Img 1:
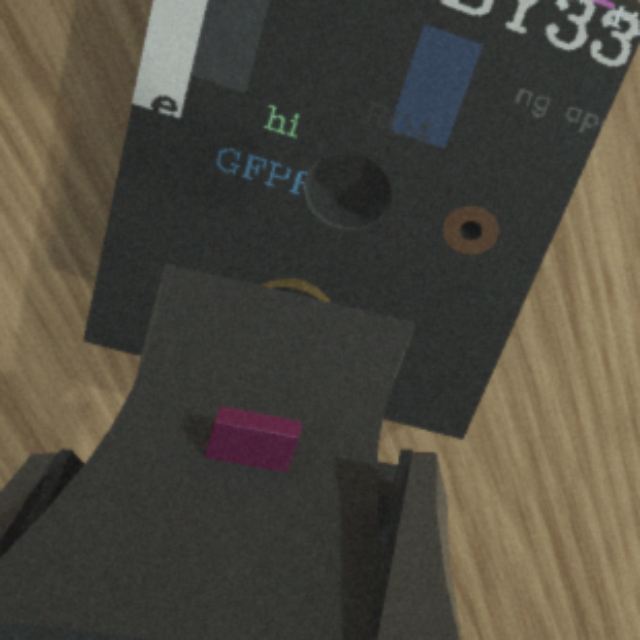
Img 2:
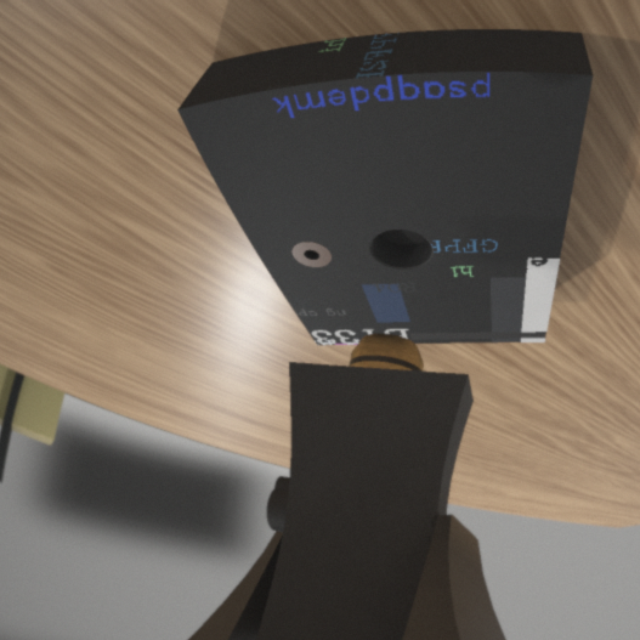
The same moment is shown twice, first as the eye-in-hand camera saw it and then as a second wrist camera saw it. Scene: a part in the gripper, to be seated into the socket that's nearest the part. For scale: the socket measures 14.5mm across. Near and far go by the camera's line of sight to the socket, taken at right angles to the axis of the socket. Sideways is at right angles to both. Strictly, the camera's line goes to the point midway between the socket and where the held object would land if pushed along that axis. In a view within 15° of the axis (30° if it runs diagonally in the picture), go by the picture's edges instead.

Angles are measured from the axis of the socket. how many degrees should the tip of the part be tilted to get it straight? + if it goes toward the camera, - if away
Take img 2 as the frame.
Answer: -5°
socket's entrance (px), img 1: [348, 192]
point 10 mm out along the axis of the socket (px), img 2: [396, 286]
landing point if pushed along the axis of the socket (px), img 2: [403, 232]
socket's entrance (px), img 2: [401, 250]
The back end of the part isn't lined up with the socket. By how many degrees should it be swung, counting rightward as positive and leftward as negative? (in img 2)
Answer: +3°
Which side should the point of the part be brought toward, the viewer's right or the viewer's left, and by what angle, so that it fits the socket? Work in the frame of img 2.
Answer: The viewer's left, 3°
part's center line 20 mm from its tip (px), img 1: [262, 402]
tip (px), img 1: [289, 311]
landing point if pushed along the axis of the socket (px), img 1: [330, 219]
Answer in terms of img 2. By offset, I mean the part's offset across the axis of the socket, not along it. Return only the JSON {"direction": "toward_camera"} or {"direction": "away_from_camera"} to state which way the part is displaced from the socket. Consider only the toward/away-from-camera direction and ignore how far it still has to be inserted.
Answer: {"direction": "toward_camera"}
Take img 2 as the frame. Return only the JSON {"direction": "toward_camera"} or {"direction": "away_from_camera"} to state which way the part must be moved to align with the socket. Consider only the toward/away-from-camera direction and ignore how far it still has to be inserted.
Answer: {"direction": "away_from_camera"}
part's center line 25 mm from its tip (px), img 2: [372, 475]
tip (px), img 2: [389, 345]
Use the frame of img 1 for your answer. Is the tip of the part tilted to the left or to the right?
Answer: The tip is tilted to the left.
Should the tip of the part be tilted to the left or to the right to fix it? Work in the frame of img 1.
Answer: The tip should be tilted to the right.
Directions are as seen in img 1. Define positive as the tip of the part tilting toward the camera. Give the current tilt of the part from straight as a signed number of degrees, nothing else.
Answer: -4
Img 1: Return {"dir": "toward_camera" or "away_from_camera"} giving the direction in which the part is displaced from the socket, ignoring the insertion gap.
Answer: {"dir": "away_from_camera"}
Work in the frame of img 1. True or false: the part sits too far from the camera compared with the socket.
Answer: True
